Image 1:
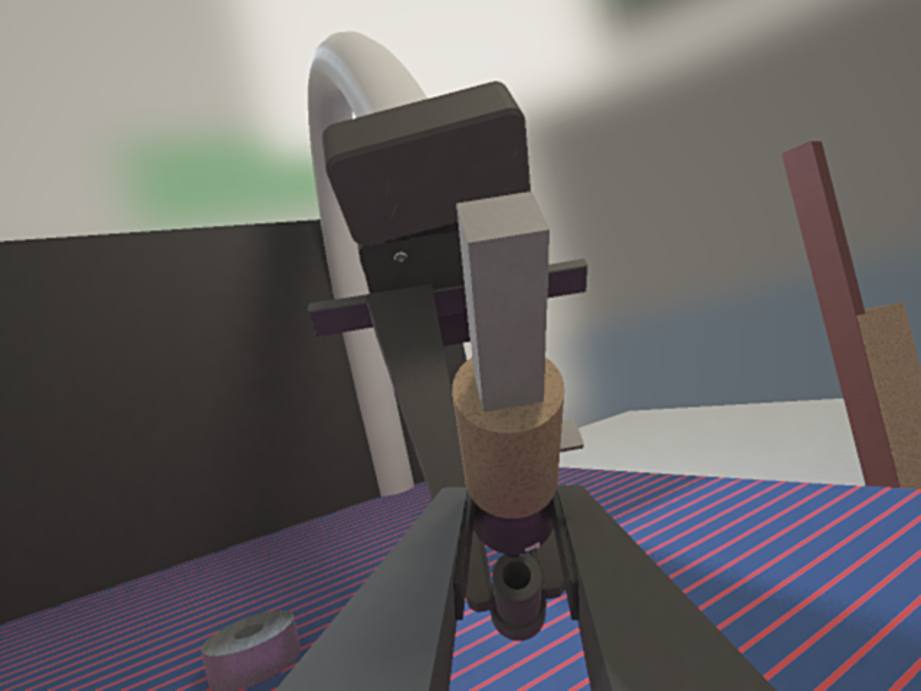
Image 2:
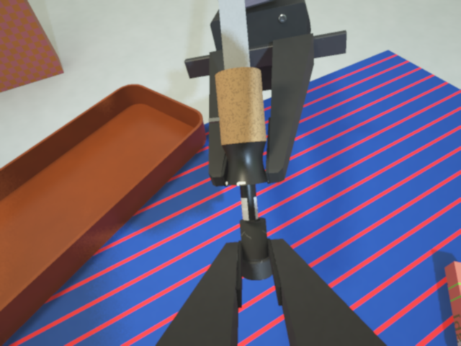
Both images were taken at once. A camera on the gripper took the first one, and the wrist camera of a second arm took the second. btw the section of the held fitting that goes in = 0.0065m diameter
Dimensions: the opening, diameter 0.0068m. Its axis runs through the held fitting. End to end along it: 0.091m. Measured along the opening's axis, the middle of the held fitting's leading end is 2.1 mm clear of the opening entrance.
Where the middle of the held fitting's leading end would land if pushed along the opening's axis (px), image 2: [251, 223]
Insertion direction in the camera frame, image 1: [0.08, 0.69, 0.72]
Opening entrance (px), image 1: [516, 575]
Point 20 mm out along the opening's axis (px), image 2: [248, 174]
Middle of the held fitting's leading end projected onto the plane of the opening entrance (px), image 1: [514, 548]
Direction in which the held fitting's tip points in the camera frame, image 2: [0.09, 0.99, 0.06]
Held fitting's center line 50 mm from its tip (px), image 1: [509, 418]
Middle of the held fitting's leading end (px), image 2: [250, 218]
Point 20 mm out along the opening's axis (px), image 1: [515, 536]
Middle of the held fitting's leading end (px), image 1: [513, 544]
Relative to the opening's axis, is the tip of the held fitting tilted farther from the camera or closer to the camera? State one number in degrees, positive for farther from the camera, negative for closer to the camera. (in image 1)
0.0
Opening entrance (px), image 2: [252, 220]
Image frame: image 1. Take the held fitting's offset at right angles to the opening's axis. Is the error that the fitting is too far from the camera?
Yes
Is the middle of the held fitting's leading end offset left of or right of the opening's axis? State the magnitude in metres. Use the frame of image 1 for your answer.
Left, 0.0004 m
